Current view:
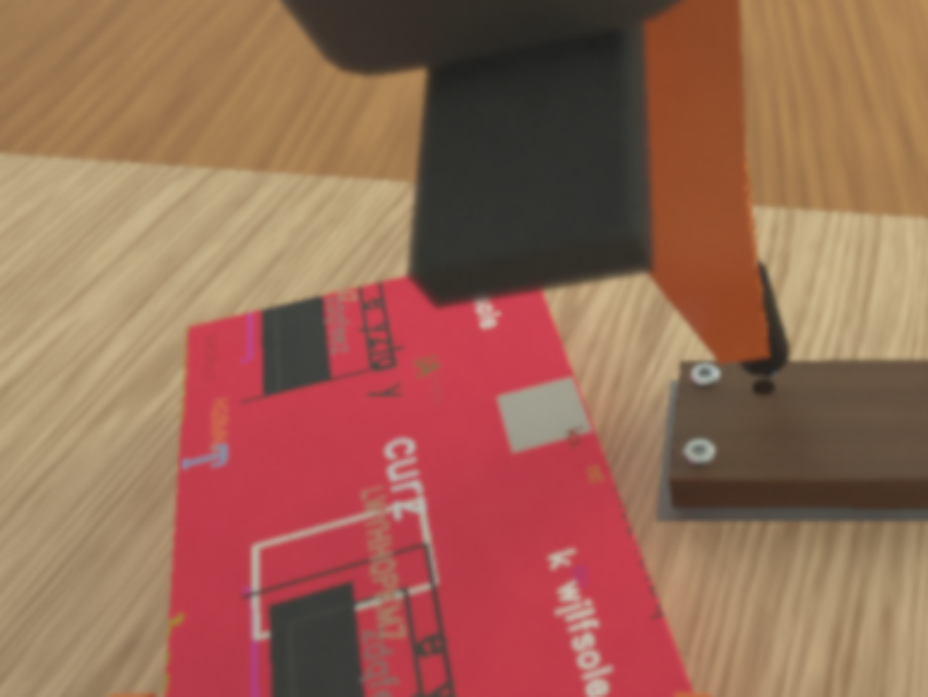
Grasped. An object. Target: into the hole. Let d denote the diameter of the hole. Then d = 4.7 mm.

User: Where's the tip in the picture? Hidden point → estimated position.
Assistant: (768, 367)
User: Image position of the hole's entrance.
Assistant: (763, 387)
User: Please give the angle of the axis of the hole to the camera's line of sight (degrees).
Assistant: 43°
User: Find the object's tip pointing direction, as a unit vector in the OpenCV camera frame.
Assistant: [0.18, 0.45, 0.87]
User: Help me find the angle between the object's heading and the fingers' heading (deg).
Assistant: 3°
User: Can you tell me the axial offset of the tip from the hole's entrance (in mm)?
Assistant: 4.6 mm
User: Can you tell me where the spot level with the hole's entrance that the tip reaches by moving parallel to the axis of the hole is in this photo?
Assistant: (769, 383)
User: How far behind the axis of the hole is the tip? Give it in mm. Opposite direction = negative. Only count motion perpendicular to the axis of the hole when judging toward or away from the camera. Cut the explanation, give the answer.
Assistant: 1.0
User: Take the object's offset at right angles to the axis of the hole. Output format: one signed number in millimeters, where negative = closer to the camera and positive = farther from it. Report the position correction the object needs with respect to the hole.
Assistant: -1.0
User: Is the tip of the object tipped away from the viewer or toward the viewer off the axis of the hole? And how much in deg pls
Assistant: Hard to tell from this view: somewhere between 8° away and 43° away. A closer look or another angle would help.
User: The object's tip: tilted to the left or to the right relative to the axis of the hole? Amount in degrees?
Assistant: right, 7°
